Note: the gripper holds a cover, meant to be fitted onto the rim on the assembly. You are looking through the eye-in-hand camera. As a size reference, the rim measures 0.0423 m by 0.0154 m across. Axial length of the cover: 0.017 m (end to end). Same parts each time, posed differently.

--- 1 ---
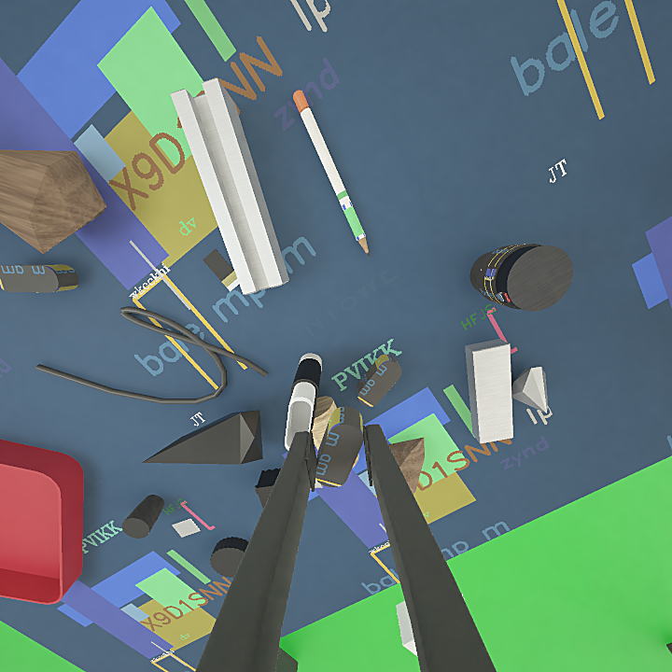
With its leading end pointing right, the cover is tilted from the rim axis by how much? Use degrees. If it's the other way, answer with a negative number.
2
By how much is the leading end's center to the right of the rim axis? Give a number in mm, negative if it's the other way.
26.6

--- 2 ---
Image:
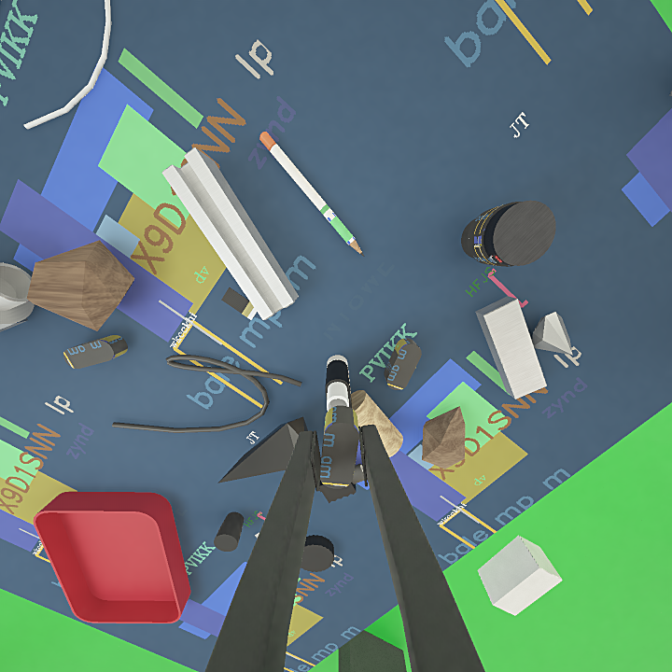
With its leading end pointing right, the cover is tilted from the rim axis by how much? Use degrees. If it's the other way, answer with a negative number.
0
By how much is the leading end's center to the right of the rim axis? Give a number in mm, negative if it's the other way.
-0.6

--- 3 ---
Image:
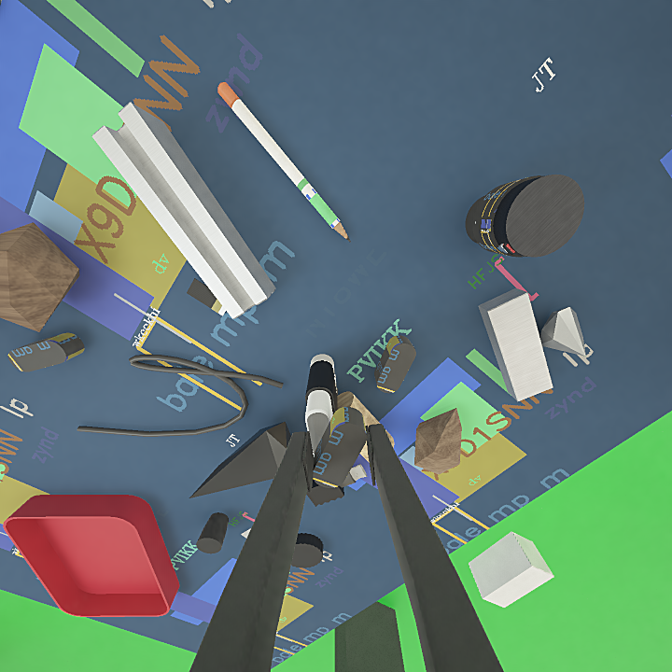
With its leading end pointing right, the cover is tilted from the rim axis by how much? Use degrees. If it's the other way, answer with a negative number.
1
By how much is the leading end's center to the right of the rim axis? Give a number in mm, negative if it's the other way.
11.4

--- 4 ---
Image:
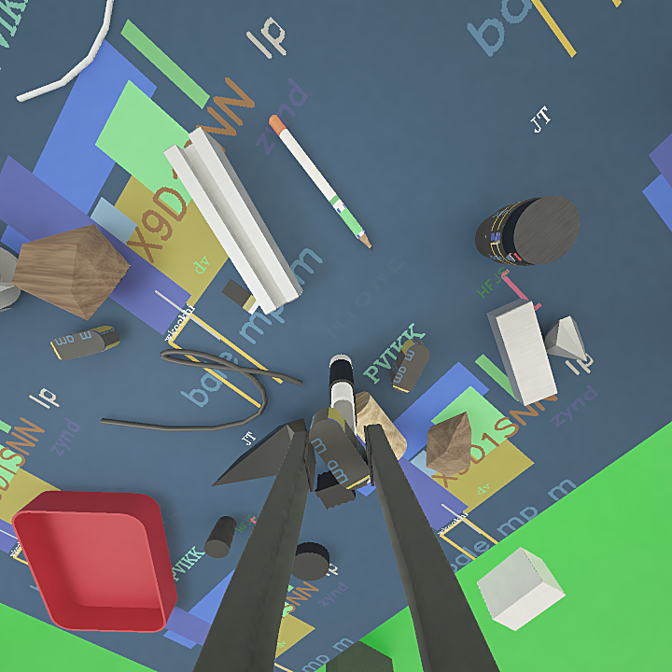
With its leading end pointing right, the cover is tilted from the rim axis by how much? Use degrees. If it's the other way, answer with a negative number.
1
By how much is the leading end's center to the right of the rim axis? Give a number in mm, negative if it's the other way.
-3.1

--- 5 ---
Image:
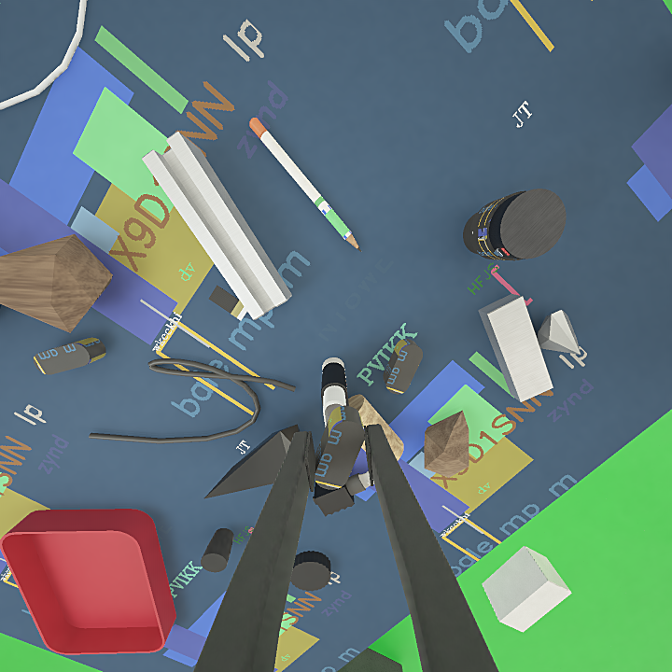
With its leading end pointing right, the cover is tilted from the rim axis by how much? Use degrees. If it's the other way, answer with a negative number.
-2
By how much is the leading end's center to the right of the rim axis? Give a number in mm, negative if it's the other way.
0.0

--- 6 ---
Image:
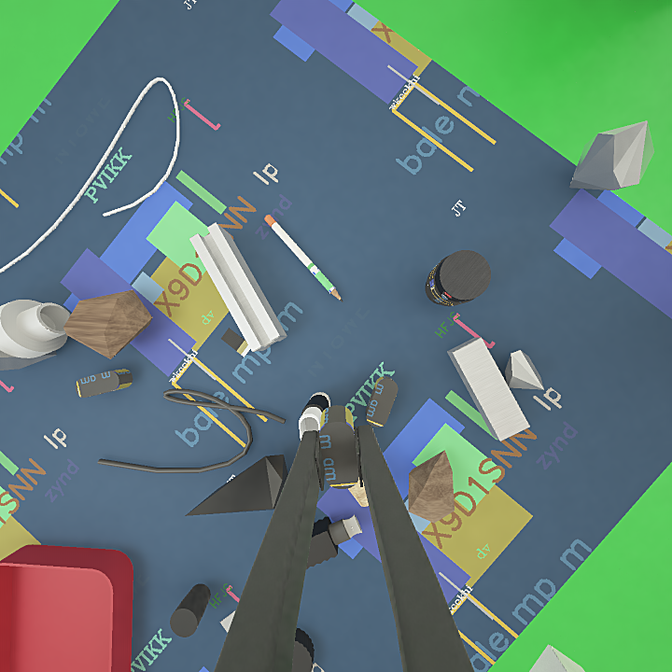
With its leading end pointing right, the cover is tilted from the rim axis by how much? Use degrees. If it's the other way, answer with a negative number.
-8
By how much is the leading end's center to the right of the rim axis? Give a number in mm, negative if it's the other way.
17.6

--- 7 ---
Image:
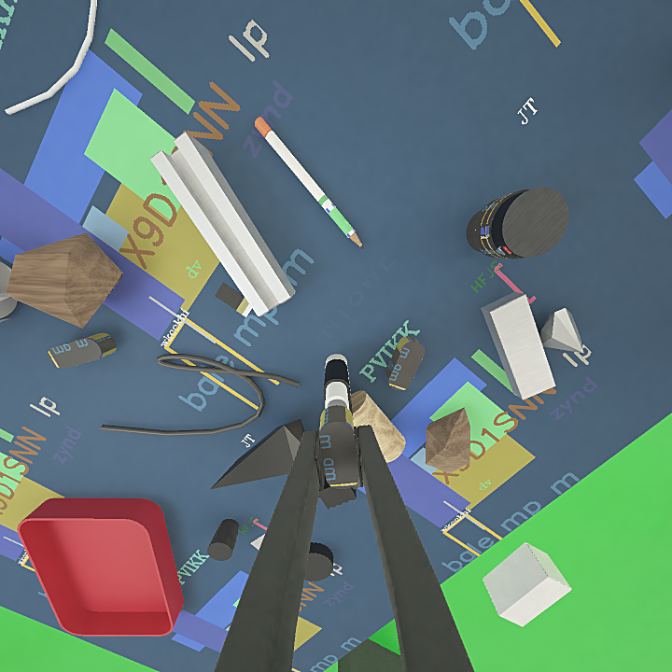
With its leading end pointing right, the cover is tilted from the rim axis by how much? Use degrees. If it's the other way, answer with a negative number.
0
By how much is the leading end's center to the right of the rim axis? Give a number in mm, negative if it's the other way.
0.0
